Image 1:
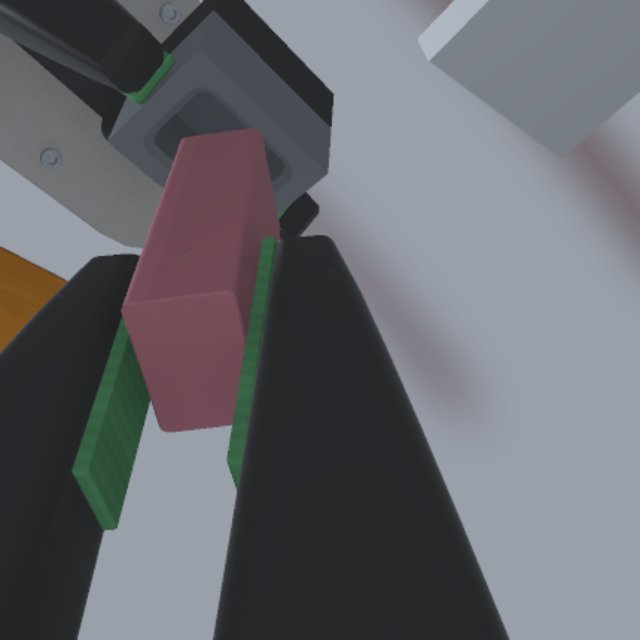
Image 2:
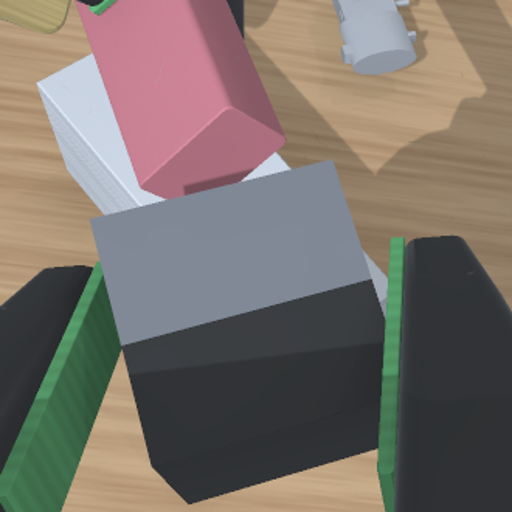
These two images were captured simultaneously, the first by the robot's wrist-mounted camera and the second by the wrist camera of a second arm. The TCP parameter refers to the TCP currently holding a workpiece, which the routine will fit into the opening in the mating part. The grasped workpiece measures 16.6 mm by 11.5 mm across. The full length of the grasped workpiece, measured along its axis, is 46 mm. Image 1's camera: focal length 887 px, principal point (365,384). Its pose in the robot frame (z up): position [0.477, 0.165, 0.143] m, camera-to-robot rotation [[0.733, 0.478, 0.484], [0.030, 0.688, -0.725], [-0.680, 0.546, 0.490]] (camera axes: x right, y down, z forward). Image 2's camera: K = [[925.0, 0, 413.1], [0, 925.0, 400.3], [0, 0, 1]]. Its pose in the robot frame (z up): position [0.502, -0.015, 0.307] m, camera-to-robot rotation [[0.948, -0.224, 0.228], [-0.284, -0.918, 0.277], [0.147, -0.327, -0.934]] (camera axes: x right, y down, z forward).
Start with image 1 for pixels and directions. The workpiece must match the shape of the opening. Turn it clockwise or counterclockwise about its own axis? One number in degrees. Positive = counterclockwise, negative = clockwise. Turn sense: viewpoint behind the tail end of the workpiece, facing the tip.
35
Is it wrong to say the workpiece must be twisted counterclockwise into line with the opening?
No
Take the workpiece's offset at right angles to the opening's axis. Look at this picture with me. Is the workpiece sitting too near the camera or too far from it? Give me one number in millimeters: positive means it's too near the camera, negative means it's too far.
+2.8 mm
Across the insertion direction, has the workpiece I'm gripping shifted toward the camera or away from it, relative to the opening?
It has shifted toward the camera.
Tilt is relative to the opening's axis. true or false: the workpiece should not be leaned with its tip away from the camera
true
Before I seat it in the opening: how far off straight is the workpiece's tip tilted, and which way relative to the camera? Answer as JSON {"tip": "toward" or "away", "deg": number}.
{"tip": "away", "deg": 8}
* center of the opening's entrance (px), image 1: (219,157)
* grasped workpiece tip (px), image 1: (232,187)
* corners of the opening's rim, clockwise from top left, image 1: (147,143), (202,90), (289,171), (233,217)
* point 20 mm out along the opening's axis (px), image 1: (200,229)
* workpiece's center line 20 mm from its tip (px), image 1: (219,251)
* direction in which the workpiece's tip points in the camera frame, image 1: [-0.04, -0.59, 0.81]
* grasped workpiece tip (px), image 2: (214,164)
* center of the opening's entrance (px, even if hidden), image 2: (226,233)
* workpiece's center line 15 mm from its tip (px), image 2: (180,77)
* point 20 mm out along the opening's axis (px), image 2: (185,92)
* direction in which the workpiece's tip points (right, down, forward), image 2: [0.38, 0.86, -0.35]
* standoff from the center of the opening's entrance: 11.8 mm
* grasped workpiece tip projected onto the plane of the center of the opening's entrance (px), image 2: (238,246)
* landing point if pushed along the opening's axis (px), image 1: (240,147)
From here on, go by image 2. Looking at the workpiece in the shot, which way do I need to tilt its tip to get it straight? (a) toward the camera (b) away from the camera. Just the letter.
b
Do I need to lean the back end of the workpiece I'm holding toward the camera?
Yes.
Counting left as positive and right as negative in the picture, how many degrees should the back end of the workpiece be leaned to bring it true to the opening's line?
-4°
